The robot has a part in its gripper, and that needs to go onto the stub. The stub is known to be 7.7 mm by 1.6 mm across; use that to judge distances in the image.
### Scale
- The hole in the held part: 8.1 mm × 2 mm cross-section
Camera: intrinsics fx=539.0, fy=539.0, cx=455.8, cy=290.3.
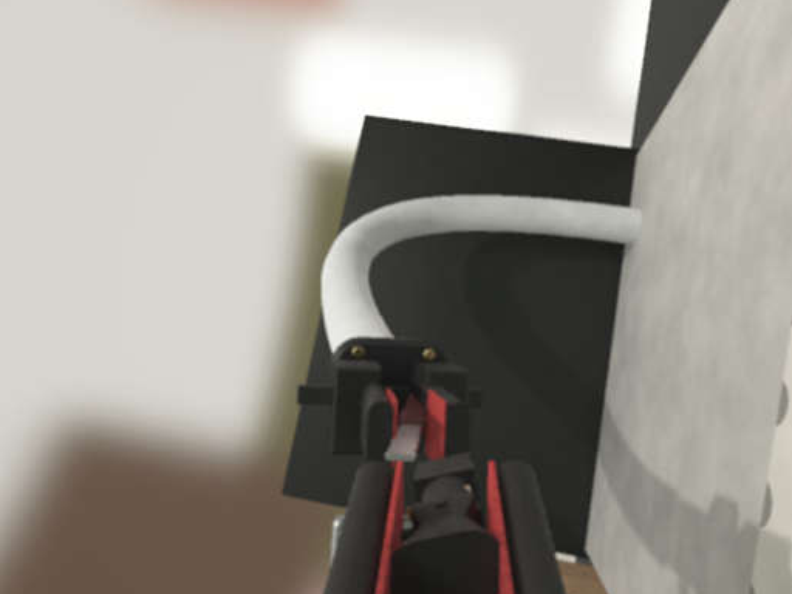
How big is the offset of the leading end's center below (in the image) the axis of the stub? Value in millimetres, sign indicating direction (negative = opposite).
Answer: +1.8

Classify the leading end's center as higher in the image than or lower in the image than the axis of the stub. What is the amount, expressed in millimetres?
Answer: 1.8 mm lower

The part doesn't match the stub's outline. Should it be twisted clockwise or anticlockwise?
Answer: clockwise

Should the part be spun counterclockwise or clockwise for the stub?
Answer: Clockwise

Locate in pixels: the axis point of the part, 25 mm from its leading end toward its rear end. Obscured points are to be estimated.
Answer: [446, 506]

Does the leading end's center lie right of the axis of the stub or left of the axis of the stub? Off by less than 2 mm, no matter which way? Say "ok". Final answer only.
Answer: right

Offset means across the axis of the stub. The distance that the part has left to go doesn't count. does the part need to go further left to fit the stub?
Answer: yes

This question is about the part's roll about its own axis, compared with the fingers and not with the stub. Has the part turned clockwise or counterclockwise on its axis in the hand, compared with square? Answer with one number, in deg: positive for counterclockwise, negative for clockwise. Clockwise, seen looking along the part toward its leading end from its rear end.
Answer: +12

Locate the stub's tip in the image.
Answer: [399, 457]

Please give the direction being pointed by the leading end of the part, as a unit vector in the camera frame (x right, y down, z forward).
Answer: [-0.02, 0.07, 1.00]

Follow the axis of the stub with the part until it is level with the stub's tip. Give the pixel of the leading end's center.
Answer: [446, 464]

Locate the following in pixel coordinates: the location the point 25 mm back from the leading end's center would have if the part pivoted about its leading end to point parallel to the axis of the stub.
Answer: [446, 506]

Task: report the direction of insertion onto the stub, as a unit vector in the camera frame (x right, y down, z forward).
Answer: [-0.02, 0.07, 1.00]

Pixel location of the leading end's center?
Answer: [446, 472]

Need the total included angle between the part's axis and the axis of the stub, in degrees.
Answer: 0
